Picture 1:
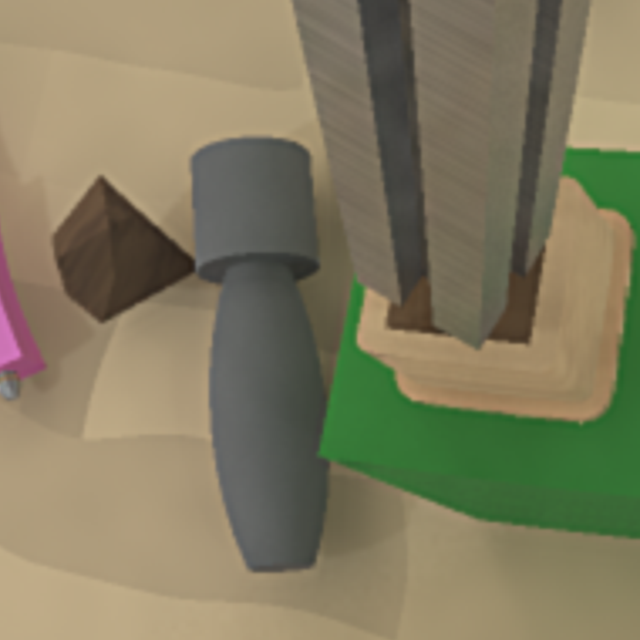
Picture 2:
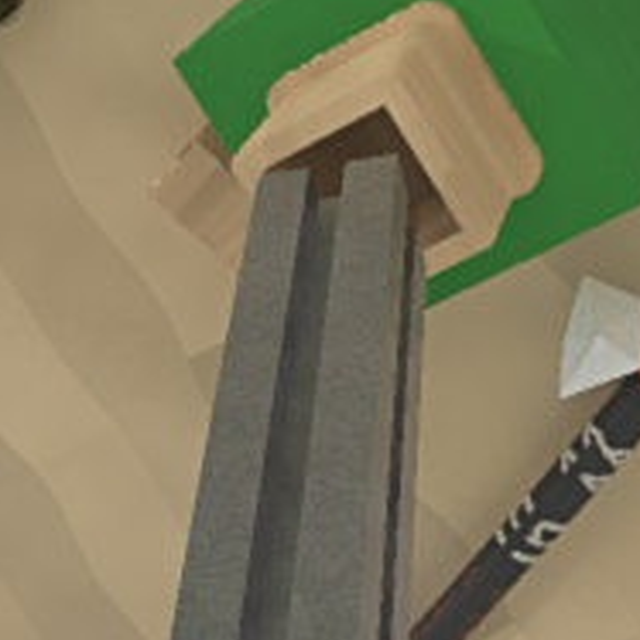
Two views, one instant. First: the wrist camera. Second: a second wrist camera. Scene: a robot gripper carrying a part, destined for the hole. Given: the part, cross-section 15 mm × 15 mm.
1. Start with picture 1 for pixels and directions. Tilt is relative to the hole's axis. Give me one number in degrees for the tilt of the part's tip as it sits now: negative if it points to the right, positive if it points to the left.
+15°
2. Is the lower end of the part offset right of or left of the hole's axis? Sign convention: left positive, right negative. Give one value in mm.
0.1
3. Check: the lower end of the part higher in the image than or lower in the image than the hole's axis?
Lower
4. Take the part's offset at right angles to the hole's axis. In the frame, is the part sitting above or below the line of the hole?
Below
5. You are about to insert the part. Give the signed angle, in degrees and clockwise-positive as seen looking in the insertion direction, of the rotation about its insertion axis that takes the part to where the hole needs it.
-21°
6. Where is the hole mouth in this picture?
(468, 265)
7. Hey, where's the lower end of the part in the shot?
(454, 259)
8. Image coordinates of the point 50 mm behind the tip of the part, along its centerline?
(451, 112)
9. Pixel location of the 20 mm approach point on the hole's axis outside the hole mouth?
(417, 218)
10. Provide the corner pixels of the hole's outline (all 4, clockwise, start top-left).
(410, 189), (552, 201), (530, 344), (384, 328)
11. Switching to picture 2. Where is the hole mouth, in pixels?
(361, 200)
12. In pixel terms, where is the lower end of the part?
(344, 222)
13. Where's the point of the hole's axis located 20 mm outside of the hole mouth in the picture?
(314, 274)
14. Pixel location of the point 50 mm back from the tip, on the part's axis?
(304, 554)
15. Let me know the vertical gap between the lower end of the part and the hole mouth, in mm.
5.6 mm
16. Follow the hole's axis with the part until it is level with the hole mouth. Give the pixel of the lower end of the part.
(356, 203)
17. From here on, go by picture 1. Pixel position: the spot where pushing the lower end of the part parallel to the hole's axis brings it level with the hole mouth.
(467, 271)
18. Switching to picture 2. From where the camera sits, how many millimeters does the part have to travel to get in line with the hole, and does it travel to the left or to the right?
0.6 mm, to the right
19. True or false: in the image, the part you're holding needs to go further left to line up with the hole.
False
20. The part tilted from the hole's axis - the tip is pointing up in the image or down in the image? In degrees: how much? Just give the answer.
Up, 12°
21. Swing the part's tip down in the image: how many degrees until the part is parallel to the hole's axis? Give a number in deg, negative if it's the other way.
12
